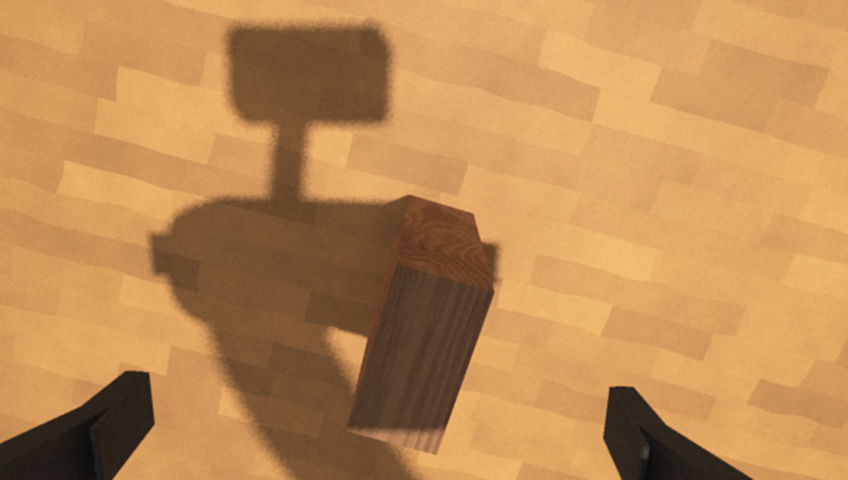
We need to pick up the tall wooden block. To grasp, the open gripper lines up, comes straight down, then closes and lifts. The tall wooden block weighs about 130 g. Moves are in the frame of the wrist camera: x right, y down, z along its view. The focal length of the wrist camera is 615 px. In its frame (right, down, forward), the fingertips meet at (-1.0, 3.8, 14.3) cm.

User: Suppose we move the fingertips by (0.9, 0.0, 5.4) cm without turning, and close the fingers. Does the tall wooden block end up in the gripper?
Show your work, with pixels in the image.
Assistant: Open fingertips: (255, 354) and (582, 364)
Their height above the table: 11.2 cm
Way in: clear.
Between the pads: nothing. They close 0.6 cm short of it.
Answer: No

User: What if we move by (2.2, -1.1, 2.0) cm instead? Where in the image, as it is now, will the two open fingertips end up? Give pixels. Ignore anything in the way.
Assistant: (269, 335) and (667, 348)

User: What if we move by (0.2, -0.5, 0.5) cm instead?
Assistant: (170, 374) and (608, 387)

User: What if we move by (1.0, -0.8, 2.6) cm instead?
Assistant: (230, 344) and (613, 356)

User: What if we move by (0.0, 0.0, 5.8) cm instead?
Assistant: (231, 351) and (552, 361)

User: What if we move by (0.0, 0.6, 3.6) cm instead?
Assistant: (209, 386) and (570, 397)
